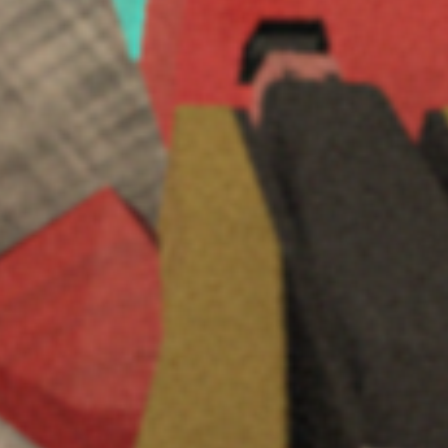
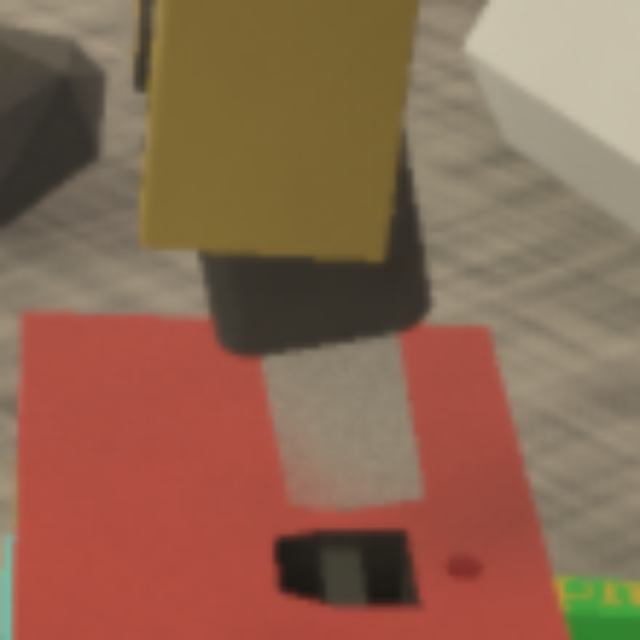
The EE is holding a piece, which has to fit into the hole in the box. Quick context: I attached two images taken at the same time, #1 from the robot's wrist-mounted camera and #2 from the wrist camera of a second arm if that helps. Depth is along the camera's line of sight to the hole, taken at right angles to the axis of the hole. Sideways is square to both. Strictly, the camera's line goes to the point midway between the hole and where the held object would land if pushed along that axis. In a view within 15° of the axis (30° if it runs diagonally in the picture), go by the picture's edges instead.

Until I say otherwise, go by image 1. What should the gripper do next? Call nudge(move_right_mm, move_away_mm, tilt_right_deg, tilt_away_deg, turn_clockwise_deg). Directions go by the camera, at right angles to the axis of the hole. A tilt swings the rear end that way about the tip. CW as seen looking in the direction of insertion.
nudge(0.6, 0.6, 2, 16, 0)

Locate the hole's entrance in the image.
(285, 51)

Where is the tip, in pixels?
(297, 90)

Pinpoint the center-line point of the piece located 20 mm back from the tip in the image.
(333, 181)

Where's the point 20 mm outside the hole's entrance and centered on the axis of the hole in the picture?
(350, 180)

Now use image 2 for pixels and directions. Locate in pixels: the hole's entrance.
(344, 567)

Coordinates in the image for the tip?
(352, 465)

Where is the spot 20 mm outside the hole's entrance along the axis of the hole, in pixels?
(374, 246)

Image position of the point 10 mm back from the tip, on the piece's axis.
(326, 322)

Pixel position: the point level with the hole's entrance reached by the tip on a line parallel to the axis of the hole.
(341, 575)

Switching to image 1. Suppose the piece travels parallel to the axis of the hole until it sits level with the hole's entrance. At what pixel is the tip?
(277, 49)

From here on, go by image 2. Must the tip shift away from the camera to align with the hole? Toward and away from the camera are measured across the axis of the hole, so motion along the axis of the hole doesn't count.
yes

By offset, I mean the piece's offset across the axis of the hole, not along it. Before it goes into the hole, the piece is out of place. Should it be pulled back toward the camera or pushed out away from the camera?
Pushed out
